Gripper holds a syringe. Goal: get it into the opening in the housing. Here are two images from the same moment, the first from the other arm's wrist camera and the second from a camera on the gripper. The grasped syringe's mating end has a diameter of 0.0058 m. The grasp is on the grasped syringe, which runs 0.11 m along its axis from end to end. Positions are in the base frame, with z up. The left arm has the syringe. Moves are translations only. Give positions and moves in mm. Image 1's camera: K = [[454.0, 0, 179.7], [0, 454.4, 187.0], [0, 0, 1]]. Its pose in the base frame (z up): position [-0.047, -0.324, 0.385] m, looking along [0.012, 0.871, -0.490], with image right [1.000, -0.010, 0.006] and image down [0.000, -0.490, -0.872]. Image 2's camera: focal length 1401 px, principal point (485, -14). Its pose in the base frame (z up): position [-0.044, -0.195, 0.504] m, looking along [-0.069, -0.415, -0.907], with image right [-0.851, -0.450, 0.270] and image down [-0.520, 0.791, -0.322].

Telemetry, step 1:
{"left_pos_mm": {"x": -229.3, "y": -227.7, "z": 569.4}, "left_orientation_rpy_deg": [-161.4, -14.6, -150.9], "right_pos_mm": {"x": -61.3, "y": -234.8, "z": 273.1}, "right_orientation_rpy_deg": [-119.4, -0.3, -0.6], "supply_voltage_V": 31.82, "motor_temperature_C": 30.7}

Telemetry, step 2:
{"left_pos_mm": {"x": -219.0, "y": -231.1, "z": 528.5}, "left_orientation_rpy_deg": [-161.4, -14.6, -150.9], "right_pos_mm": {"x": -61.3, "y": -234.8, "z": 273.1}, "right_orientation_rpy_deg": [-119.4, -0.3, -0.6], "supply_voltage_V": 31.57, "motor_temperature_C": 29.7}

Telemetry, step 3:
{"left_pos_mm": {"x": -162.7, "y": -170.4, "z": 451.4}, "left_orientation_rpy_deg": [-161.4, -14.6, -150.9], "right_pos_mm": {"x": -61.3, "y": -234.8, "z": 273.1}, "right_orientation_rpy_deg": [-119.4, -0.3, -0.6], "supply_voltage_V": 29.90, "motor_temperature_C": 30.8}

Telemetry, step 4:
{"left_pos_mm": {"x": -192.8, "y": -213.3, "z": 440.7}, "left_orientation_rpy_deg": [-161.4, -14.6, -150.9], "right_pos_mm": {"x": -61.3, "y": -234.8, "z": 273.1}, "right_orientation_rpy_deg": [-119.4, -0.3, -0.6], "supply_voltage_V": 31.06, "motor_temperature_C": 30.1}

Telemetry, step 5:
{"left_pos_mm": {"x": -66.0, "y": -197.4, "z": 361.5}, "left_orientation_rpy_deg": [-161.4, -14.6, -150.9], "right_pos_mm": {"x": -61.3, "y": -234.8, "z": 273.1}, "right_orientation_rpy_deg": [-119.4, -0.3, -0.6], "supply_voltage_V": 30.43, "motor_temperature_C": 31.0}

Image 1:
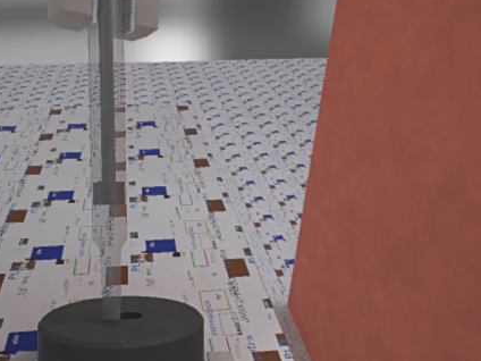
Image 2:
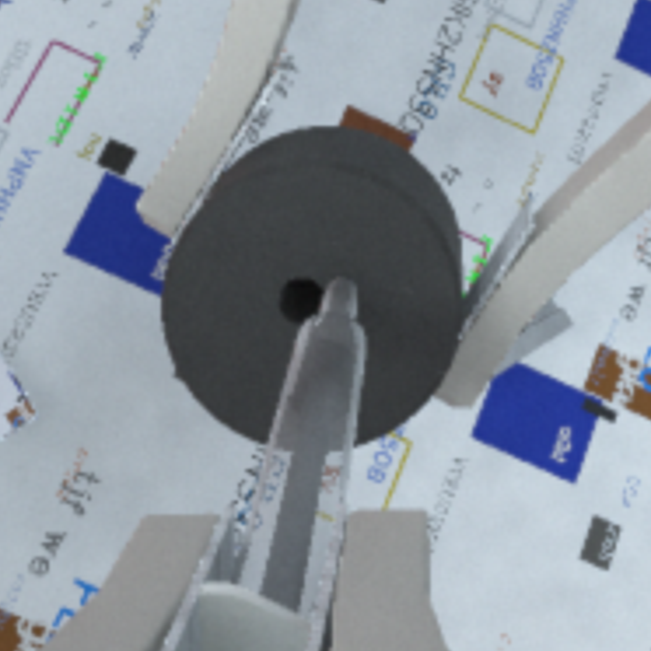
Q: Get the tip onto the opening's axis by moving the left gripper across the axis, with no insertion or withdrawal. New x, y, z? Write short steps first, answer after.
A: Now at {"x": -66.0, "y": -197.4, "z": 361.5}
Move by {"x": 4.4, "y": 3.8, "z": -2.1}
x: -66.0 + 4.4 = -61.6
y: -197.4 + 3.8 = -193.6
z: 361.5 - 2.1 = 359.4
So: {"x": -61.6, "y": -193.6, "z": 359.4}
